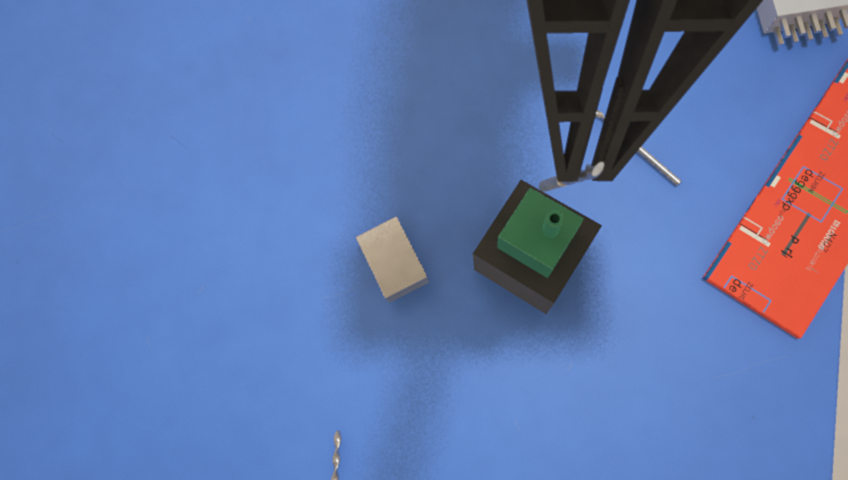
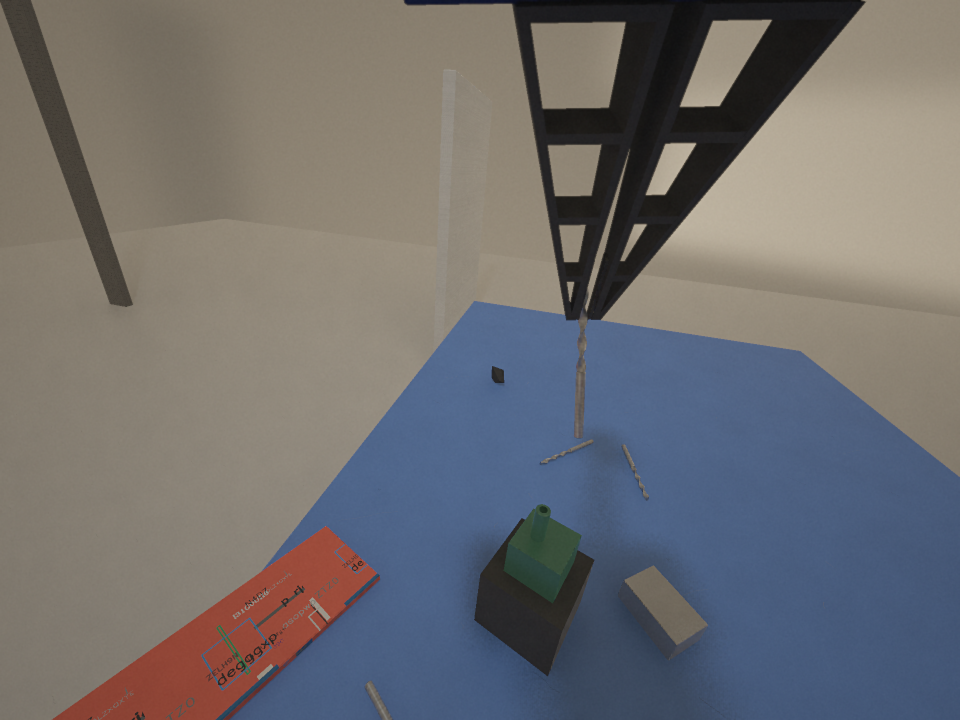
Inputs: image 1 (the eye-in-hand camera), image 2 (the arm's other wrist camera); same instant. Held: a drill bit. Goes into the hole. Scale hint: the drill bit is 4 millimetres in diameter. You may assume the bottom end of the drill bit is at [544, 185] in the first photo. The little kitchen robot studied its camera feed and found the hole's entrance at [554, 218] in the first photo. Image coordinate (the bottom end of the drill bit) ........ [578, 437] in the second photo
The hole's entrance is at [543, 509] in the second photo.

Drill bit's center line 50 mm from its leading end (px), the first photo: [581, 174]
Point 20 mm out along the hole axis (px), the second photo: [550, 478]
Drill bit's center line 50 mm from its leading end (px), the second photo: [582, 322]
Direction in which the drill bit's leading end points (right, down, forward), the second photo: [0.01, 0.98, 0.19]
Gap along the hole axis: 44.0 mm
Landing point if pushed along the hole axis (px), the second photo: [560, 509]
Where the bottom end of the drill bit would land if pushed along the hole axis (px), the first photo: [534, 220]
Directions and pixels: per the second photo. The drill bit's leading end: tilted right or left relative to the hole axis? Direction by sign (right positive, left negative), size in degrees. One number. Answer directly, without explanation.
11
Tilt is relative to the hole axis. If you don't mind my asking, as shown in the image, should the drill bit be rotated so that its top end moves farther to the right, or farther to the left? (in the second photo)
Its top end should move 11° farther to the right.
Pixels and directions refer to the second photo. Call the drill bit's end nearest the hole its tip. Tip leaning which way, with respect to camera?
Toward the camera.
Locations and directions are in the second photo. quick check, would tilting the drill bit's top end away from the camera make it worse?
yes
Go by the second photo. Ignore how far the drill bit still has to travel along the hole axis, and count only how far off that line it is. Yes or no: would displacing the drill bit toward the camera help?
Yes
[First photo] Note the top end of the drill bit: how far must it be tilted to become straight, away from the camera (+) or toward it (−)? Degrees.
13°
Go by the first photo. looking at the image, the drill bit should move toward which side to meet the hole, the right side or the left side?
the right side
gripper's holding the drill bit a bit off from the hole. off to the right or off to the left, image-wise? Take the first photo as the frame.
to the left
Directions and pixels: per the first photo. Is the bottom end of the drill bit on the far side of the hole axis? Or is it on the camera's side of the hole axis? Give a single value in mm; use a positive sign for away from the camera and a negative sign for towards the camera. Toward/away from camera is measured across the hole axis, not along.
-3.6
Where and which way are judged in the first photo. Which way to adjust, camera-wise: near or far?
Far.
